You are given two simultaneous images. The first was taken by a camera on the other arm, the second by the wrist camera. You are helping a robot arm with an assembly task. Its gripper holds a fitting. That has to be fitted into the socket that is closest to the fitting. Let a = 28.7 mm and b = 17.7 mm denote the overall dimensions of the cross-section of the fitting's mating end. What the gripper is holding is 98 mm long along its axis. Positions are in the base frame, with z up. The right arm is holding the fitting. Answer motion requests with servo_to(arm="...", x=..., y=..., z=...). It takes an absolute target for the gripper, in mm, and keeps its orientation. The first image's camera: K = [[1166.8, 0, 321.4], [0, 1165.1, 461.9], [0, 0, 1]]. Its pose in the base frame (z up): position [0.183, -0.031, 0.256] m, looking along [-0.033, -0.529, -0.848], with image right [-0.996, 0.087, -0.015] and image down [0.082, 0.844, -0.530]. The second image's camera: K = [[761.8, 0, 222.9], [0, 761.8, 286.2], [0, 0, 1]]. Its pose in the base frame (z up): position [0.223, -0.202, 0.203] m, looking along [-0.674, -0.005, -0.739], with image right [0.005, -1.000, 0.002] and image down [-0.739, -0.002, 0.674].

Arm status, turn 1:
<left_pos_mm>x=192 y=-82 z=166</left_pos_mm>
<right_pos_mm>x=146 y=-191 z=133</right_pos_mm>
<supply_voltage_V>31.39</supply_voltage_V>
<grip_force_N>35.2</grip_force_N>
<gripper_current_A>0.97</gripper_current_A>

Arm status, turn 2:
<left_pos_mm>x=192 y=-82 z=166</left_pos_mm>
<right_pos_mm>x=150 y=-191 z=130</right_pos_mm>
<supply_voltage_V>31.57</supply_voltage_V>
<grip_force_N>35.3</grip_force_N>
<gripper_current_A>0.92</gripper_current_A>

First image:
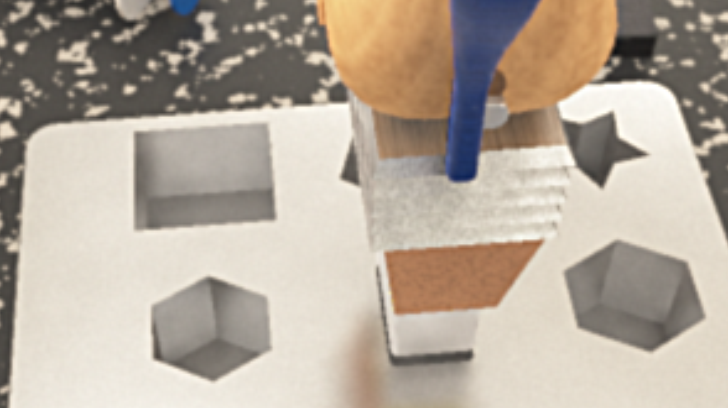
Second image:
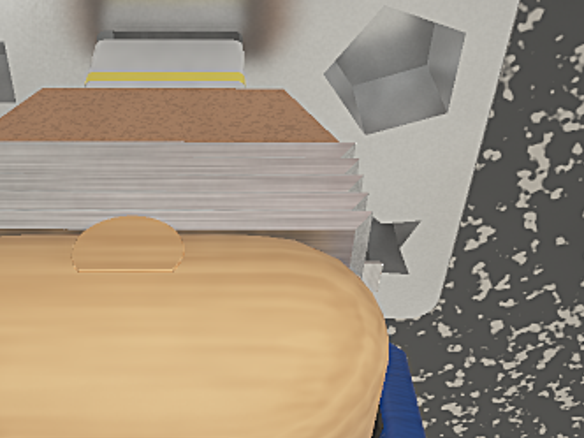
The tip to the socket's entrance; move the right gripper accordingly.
servo_to(arm="right", x=150, y=-191, z=128)

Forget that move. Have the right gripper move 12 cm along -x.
servo_to(arm="right", x=30, y=-191, z=130)
